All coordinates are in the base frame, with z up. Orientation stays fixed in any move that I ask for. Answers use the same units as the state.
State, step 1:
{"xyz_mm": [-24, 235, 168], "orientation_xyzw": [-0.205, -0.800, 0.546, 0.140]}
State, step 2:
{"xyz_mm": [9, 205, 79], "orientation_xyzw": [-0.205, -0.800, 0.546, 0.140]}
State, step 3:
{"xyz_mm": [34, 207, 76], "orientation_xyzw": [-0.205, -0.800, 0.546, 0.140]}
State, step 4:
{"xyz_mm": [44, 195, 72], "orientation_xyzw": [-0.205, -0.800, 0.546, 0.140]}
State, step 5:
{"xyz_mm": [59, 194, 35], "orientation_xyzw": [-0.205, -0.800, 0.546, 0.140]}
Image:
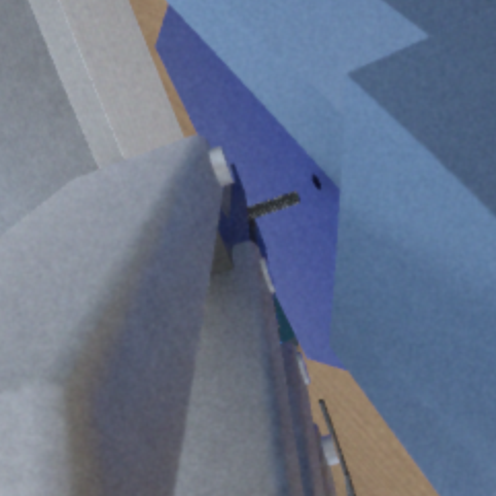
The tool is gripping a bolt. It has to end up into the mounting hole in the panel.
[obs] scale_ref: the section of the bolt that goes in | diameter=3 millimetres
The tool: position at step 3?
[34, 207, 76]
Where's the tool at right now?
[59, 194, 35]
